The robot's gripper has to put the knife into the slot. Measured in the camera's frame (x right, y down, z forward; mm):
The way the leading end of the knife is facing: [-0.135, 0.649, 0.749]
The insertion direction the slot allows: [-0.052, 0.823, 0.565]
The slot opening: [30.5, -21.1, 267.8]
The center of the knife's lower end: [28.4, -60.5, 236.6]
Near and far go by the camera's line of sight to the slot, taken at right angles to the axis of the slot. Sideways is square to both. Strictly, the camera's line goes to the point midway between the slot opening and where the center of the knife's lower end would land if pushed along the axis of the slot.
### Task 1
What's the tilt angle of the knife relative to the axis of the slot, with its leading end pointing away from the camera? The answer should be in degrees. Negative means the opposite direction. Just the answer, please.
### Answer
14
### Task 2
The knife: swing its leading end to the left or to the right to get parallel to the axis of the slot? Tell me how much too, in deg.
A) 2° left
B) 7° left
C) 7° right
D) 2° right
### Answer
C
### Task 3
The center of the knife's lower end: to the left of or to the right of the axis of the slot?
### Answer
left
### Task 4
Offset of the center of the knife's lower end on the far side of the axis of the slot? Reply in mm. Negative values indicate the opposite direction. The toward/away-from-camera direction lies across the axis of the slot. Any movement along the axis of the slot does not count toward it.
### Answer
-4.0
